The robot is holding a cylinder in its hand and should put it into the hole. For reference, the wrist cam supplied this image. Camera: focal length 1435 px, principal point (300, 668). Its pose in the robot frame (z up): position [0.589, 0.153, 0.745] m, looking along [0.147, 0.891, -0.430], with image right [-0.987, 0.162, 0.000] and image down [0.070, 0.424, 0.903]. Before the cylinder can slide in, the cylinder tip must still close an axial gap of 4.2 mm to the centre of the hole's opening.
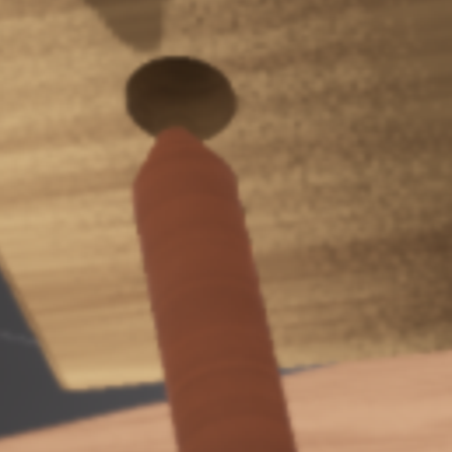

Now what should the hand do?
Tilt the cylinder's rear end 10.8° left, pivoting on its tip. Then push it straight in.
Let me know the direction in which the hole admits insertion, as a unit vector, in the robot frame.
[0.00, 0.00, -1.00]
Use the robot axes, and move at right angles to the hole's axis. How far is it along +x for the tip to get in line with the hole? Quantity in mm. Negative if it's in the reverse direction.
0
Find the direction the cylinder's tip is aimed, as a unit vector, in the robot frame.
[0.18, -0.04, -0.98]
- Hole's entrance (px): (180, 101)
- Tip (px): (174, 142)
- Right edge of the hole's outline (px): (236, 106)
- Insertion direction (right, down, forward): [0.00, -0.90, 0.43]
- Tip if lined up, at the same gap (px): (178, 141)
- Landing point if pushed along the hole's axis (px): (176, 102)
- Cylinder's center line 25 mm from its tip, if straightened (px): (160, 417)
